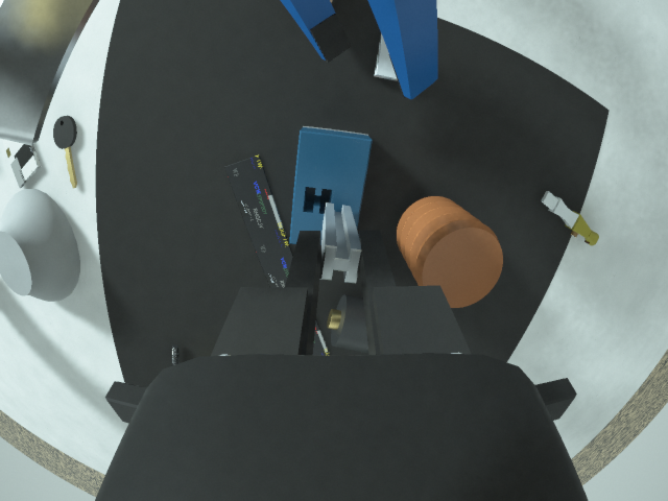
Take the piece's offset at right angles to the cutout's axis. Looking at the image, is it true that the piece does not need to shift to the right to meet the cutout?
Yes
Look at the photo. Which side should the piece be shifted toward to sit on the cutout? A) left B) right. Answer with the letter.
A
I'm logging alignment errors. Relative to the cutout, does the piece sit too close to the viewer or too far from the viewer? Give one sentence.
It sits too far from the viewer.
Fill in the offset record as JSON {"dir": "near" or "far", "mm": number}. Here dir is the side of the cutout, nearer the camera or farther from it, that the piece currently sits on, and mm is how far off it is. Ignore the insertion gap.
{"dir": "far", "mm": 7}
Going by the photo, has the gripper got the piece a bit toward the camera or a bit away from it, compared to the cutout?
A bit away from the camera, 7 mm.
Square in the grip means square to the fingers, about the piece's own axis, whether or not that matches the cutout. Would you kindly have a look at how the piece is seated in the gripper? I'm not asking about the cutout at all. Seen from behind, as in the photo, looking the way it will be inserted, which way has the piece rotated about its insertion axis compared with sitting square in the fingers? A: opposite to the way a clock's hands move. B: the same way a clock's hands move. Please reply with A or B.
B
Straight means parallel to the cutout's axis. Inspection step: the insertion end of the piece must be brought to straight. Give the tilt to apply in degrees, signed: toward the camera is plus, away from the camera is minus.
6°
